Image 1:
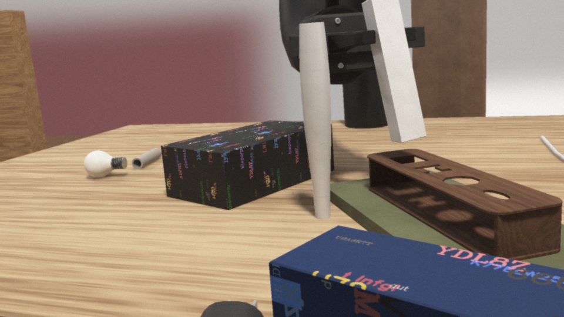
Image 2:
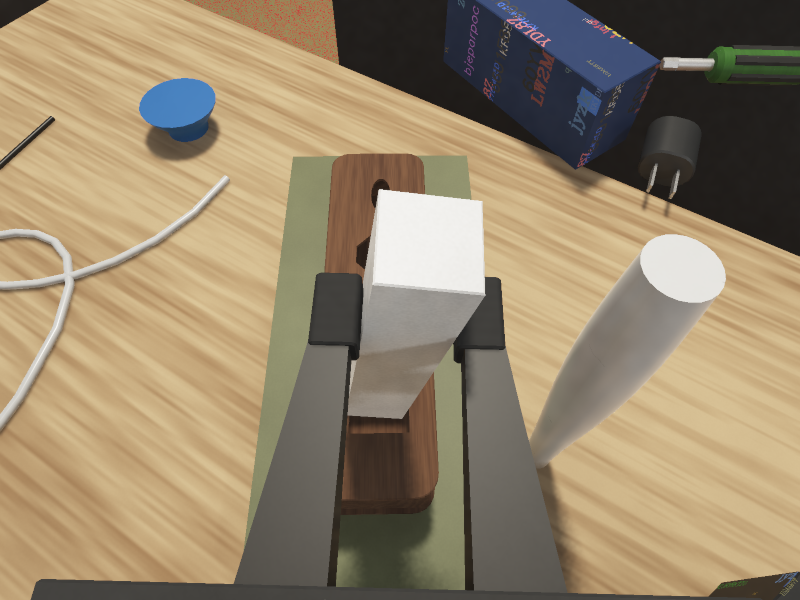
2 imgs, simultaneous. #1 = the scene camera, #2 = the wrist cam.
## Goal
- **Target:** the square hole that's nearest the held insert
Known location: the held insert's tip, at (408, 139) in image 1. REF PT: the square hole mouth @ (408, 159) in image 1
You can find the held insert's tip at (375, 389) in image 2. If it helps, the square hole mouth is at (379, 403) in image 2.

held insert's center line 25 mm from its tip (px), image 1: (402, 107)
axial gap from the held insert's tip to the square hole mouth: 15.9 mm

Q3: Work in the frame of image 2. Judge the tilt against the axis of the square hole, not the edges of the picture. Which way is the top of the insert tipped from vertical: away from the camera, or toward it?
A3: toward

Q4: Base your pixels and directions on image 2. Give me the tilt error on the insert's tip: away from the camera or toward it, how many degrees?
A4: Away from the camera, 8.0°
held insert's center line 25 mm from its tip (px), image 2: (382, 369)

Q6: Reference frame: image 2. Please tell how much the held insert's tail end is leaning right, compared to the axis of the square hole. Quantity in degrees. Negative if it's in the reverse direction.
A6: 7.0

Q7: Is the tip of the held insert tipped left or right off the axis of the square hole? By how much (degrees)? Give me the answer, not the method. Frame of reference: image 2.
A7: 7.0° left

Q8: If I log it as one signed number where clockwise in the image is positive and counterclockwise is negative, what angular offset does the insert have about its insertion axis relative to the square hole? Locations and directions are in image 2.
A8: 2.4°
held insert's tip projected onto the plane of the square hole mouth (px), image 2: (376, 404)
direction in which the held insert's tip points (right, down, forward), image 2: [-0.15, 0.41, 0.90]

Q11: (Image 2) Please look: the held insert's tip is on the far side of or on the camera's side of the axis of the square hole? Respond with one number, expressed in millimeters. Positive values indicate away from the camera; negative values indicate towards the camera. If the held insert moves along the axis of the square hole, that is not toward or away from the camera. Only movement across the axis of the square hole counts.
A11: -0.2
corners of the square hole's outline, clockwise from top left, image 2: (350, 376), (408, 375), (409, 432), (348, 433)
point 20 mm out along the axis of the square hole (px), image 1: (407, 134)
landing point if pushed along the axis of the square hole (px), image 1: (409, 159)

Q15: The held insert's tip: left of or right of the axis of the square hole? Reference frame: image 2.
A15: left

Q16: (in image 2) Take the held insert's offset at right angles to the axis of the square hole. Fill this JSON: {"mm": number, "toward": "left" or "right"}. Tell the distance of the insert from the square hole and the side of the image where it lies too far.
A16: {"mm": 0.9, "toward": "left"}
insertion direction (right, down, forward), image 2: [-0.01, 0.52, 0.85]
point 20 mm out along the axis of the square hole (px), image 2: (377, 384)
